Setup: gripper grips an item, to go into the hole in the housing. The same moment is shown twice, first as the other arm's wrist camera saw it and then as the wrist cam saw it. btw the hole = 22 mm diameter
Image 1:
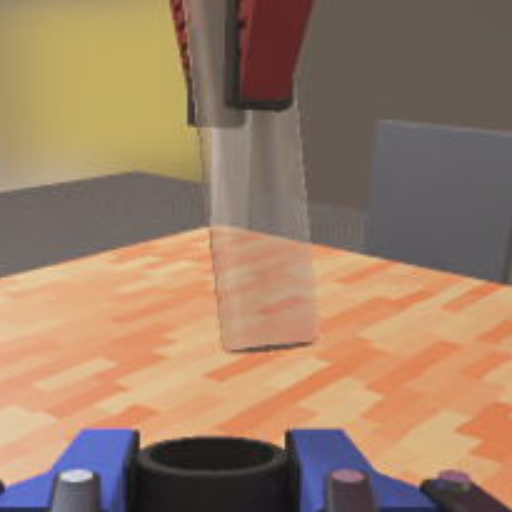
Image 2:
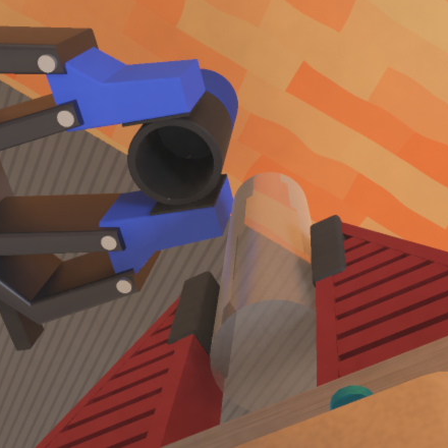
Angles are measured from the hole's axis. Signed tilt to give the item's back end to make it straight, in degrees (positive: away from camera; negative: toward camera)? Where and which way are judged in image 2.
+7°
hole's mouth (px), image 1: [211, 453]
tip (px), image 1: [270, 347]
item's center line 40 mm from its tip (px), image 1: [249, 143]
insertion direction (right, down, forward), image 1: [0.00, 0.99, 0.17]
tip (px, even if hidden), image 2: [270, 207]
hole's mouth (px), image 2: [174, 163]
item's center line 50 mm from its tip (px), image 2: [272, 292]
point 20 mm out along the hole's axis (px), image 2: [161, 191]
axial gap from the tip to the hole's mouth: 14.9 mm
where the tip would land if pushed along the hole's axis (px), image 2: [271, 184]
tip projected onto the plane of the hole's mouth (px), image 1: [270, 421]
